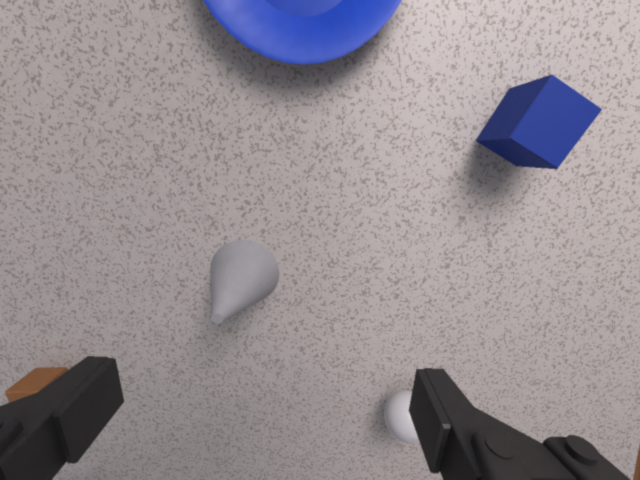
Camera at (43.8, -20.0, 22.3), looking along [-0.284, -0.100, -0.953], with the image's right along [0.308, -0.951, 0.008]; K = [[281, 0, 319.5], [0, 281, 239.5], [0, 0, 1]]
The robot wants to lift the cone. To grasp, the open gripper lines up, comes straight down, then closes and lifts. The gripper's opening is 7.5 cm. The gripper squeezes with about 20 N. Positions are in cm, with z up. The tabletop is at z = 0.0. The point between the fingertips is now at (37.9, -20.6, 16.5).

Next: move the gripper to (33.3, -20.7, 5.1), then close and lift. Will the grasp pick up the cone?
No

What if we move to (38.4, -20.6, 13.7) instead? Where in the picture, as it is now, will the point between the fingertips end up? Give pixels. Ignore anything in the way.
(285, 311)

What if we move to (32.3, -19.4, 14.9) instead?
(203, 461)

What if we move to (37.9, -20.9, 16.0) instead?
(281, 375)

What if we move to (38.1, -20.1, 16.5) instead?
(253, 372)

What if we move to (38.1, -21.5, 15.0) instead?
(306, 349)

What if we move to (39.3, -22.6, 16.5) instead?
(358, 362)

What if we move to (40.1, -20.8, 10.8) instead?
(307, 243)

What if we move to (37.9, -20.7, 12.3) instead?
(288, 302)
